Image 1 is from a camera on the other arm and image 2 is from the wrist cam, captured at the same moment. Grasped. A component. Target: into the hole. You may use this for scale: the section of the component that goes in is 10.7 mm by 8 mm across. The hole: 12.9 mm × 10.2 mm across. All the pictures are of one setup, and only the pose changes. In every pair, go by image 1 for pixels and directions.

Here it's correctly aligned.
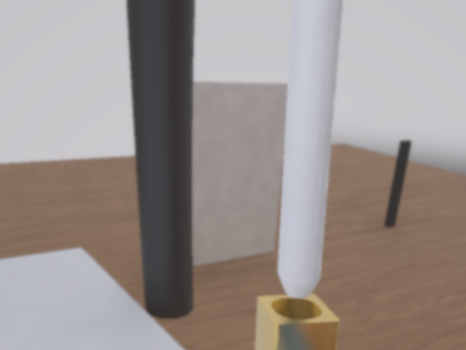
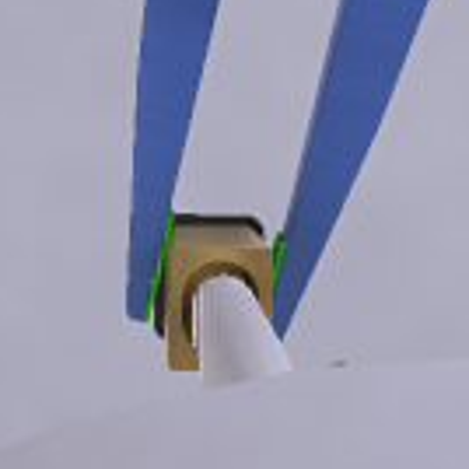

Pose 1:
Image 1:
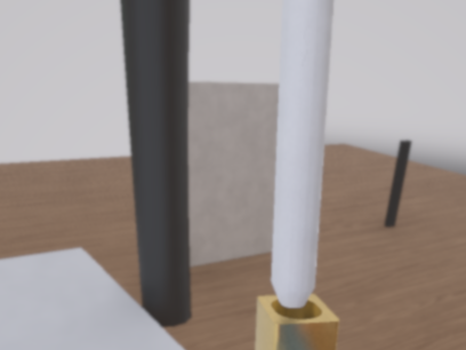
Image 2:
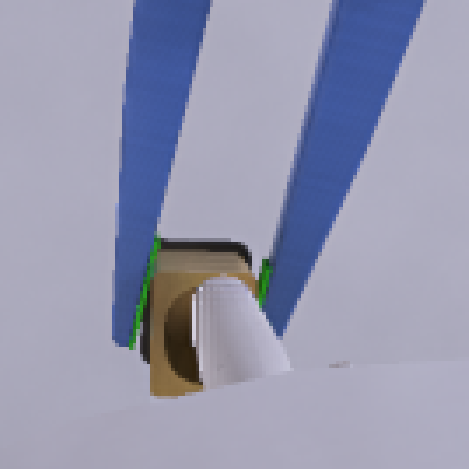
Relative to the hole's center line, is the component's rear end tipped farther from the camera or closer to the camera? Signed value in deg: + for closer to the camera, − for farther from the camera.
-1

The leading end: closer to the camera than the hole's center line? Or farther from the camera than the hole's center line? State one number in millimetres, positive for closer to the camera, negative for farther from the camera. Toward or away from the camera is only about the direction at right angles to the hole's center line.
3.8

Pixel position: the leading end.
(291, 302)

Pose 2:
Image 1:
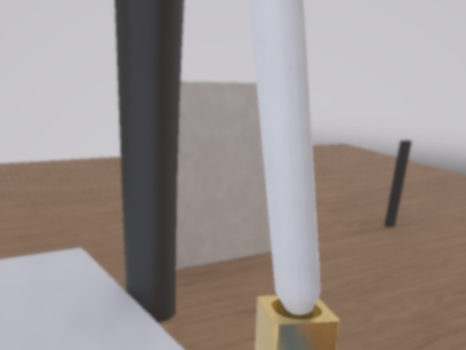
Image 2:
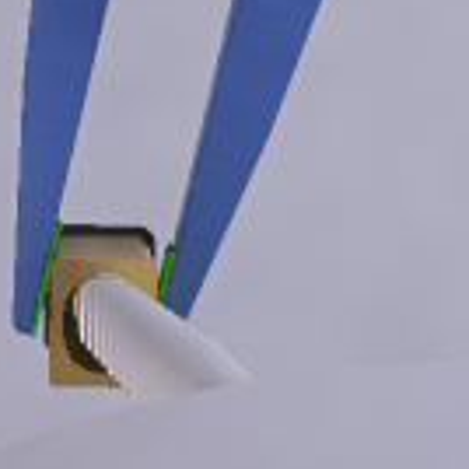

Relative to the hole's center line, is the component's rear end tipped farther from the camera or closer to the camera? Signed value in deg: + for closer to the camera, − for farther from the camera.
3

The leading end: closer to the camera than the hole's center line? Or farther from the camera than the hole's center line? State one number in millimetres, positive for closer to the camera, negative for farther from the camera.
1.5

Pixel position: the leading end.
(298, 308)

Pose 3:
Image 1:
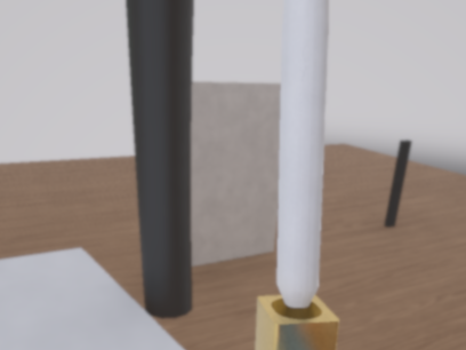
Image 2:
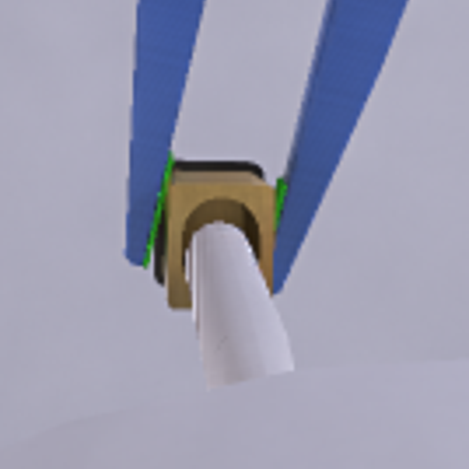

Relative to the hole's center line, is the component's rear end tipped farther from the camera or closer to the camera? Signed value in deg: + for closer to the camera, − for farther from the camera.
-5

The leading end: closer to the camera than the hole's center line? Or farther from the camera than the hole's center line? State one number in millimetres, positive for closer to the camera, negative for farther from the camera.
-1.5

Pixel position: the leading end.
(296, 303)

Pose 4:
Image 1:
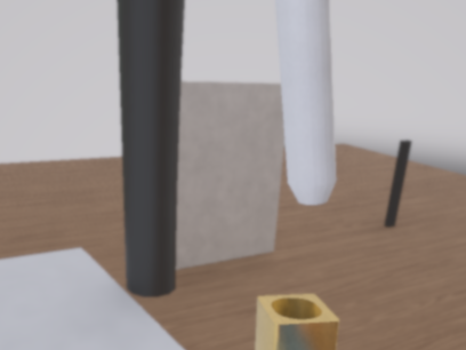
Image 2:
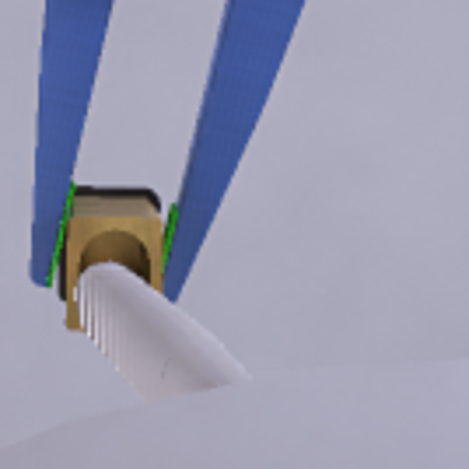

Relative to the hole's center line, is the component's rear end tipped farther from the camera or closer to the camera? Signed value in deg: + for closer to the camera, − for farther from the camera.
2

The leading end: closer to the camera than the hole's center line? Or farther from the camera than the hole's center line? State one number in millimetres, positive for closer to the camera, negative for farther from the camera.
-0.8

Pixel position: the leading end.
(312, 201)

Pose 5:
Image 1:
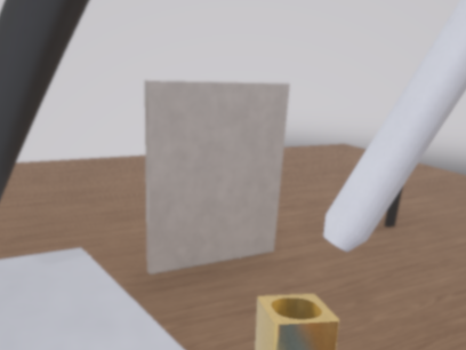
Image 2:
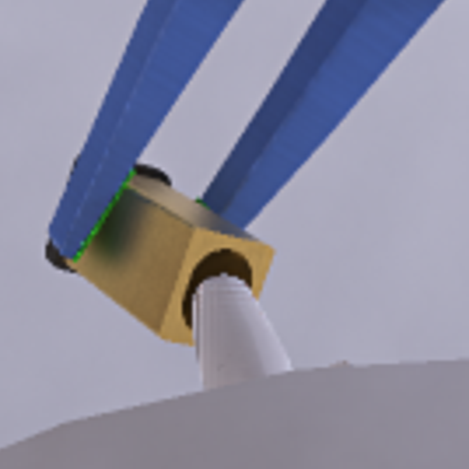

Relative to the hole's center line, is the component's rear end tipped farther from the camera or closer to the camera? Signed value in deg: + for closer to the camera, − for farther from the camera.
-6

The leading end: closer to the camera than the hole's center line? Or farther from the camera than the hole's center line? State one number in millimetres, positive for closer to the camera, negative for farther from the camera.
-2.2

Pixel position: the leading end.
(335, 243)
